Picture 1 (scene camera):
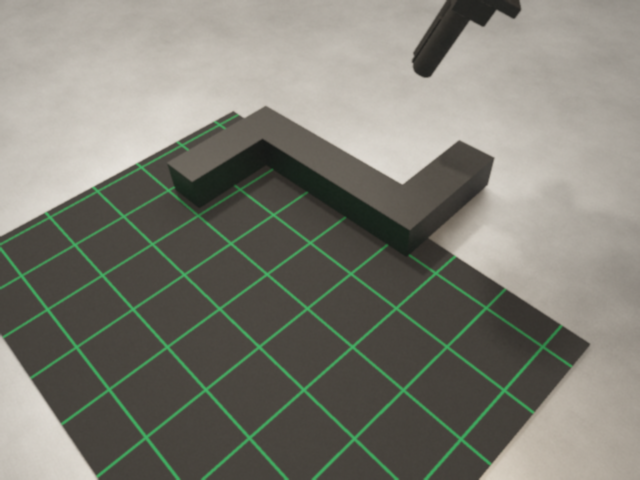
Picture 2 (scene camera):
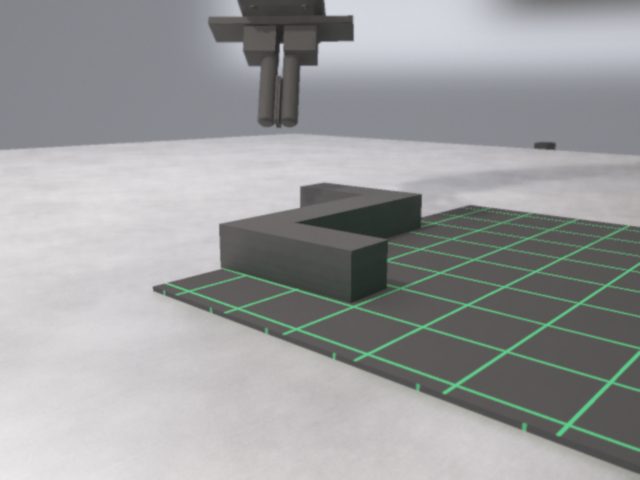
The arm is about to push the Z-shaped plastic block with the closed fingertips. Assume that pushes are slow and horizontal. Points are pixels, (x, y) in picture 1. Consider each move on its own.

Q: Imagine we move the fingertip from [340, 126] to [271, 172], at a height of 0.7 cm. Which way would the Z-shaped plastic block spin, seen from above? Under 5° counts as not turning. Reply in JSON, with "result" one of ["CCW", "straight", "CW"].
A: {"result": "CCW"}

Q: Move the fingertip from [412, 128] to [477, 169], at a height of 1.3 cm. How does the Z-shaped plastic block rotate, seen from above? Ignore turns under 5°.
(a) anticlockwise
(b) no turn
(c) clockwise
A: c

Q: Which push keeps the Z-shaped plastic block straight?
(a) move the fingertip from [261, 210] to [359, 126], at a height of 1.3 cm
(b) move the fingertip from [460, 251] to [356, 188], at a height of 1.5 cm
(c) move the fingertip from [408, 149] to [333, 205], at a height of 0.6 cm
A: (b)

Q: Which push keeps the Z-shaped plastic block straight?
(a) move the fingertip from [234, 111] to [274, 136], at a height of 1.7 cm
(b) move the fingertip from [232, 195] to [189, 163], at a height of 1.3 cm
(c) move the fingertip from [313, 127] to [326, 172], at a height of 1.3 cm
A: (a)

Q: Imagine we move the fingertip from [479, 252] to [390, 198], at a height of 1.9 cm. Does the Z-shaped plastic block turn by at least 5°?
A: No.

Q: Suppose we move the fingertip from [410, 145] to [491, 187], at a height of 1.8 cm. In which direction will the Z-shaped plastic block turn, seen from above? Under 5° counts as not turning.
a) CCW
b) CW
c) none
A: b

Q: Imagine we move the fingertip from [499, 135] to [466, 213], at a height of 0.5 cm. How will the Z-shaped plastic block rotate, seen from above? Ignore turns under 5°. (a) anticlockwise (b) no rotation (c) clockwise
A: c

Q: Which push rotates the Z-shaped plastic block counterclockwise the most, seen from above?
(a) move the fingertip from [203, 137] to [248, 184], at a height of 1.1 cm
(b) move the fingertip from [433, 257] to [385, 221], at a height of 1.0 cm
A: (a)
